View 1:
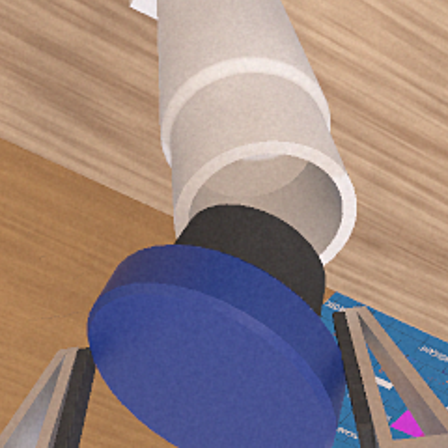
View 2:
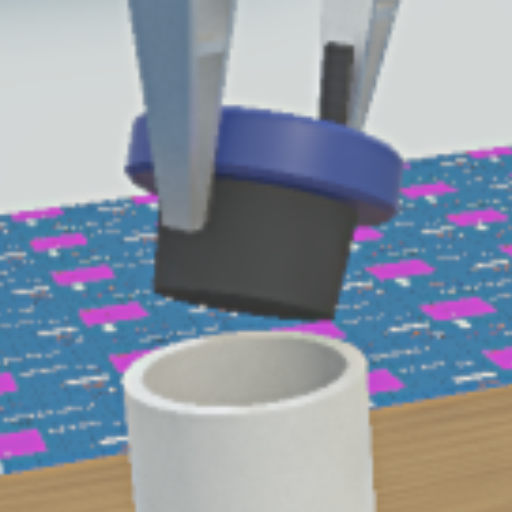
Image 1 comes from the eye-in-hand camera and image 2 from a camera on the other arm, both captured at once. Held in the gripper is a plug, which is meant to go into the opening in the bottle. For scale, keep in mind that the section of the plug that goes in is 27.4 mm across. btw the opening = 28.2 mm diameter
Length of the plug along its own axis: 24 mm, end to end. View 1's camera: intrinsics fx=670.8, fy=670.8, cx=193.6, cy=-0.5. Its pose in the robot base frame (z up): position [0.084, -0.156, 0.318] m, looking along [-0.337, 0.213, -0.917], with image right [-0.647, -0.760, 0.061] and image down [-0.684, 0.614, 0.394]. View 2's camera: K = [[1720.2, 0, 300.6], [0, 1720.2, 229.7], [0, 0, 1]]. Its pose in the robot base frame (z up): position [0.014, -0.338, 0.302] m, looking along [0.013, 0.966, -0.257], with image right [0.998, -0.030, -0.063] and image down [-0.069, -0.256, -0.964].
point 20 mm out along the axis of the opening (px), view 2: x=233, y=228
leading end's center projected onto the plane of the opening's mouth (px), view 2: x=247, y=359
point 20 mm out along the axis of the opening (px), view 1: x=286, y=308
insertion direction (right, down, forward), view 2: [0.06, 0.96, 0.26]
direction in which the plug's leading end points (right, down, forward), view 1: [0.38, -0.44, 0.81]
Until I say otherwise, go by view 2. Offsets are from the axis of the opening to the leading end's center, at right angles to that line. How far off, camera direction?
4.2 mm too far from the camera.
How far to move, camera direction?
4.2 mm toward the camera.
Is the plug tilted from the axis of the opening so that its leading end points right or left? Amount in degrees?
left, 13°
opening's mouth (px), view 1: x=265, y=218
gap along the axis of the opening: 7.8 mm
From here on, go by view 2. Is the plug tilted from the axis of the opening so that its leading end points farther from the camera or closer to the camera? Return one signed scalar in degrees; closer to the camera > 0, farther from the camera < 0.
23
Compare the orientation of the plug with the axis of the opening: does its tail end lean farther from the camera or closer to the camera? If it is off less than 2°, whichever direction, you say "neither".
farther
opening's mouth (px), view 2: x=244, y=369
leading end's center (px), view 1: x=252, y=262
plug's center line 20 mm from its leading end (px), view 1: x=209, y=365
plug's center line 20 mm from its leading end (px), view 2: x=265, y=163
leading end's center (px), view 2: x=243, y=305
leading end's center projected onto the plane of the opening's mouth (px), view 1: x=246, y=229
